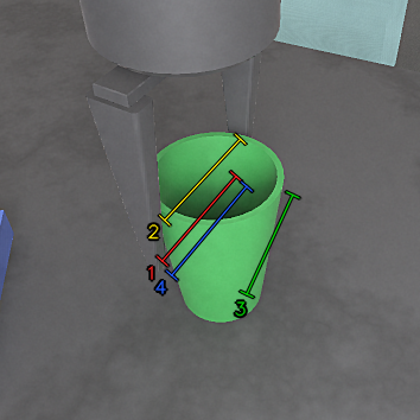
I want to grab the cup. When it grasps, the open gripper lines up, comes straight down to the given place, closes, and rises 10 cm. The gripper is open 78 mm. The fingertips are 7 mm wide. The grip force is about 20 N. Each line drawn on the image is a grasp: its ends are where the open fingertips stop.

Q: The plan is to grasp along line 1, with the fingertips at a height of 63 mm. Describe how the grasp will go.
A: It's held firmly, and lifts cleanly.
